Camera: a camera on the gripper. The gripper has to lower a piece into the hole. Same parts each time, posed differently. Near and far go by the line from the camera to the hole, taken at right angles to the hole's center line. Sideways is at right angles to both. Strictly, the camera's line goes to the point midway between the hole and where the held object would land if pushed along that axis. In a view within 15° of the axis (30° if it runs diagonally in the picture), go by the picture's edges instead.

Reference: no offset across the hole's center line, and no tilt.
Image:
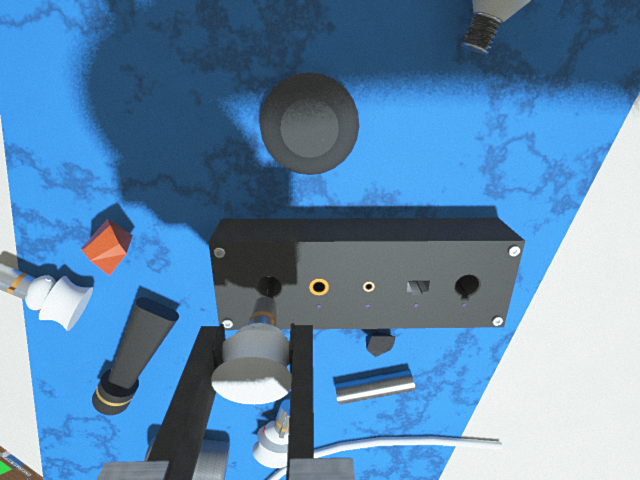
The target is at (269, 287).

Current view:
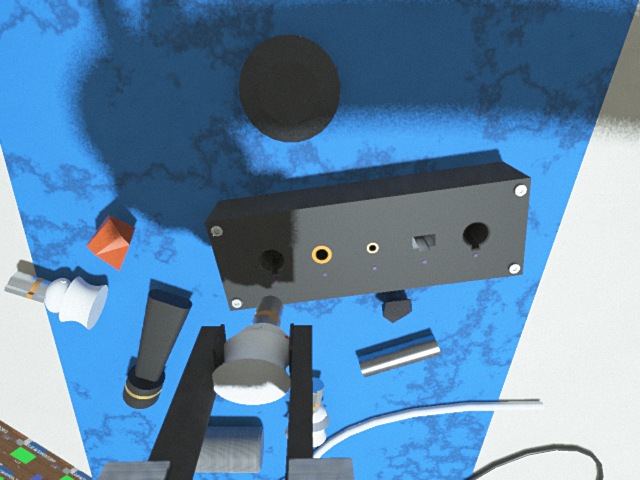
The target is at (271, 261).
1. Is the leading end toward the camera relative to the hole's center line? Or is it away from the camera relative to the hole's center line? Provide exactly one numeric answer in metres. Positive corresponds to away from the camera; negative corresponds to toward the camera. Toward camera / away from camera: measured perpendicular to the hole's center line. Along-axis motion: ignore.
0.0128

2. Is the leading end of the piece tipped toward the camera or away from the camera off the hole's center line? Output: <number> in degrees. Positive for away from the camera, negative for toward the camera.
-2

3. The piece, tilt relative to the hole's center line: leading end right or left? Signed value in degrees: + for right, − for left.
3
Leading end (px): (270, 305)
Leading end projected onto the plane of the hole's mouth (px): (275, 282)
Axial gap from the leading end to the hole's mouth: 0.0230 m

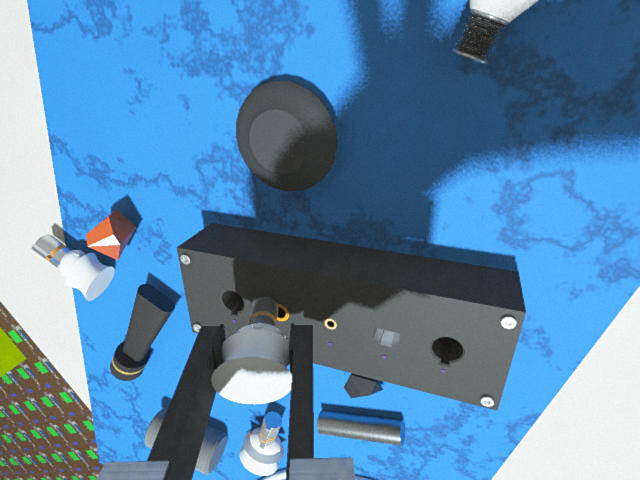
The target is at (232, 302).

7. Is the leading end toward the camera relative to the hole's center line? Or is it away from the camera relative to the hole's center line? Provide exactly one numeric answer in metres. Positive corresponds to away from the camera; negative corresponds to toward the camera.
-0.0154

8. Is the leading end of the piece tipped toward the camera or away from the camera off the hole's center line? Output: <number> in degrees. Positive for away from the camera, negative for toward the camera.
14

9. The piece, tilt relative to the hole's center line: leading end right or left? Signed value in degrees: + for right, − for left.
-15
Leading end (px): (265, 307)
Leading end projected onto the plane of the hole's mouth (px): (267, 304)
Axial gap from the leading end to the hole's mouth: 0.0024 m

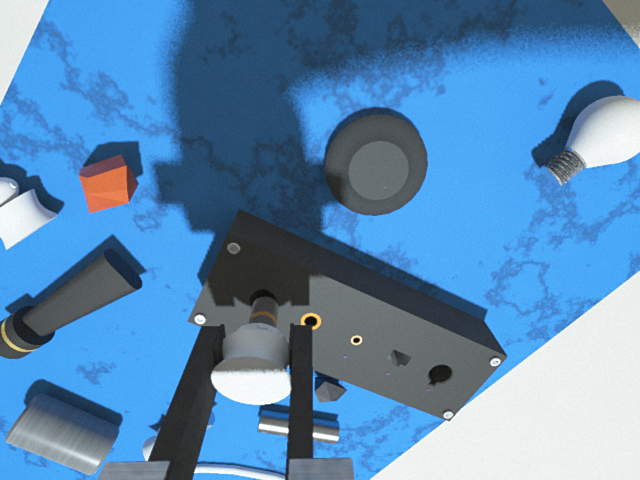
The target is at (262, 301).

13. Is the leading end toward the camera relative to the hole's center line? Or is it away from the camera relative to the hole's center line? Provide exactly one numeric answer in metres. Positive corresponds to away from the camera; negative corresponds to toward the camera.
0.0016

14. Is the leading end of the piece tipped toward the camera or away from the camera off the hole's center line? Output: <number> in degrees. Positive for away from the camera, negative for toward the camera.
0

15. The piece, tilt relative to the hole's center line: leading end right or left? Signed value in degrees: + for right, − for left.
0
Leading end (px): (265, 307)
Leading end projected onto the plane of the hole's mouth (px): (265, 304)
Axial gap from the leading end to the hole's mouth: 0.0020 m

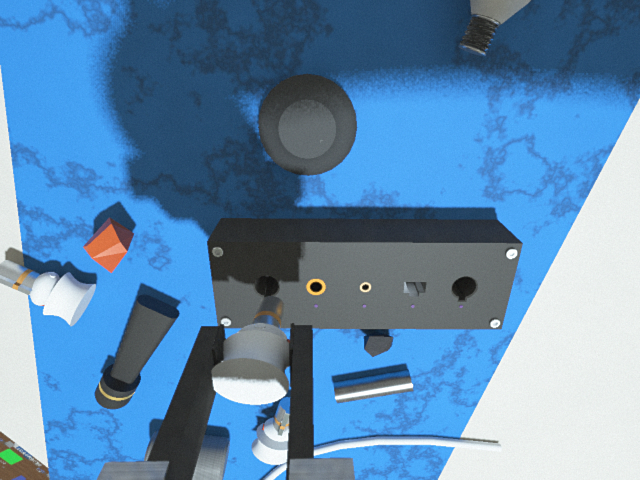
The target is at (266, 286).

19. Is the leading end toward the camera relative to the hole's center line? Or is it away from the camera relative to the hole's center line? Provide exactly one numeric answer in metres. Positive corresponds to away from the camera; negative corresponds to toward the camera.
-0.0029

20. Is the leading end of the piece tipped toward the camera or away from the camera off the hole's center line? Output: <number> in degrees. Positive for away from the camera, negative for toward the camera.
-2

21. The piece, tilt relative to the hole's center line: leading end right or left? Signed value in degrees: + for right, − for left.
4
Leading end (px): (272, 306)
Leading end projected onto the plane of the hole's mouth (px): (276, 284)
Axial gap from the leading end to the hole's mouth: 0.0211 m

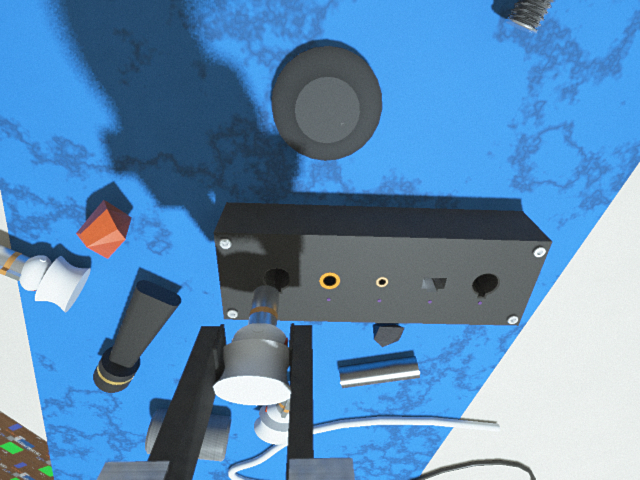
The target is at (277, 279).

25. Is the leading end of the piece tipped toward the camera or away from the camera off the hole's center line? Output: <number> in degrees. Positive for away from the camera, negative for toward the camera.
-11
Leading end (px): (266, 293)
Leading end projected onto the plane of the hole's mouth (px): (269, 279)
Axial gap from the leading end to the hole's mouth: 0.0117 m
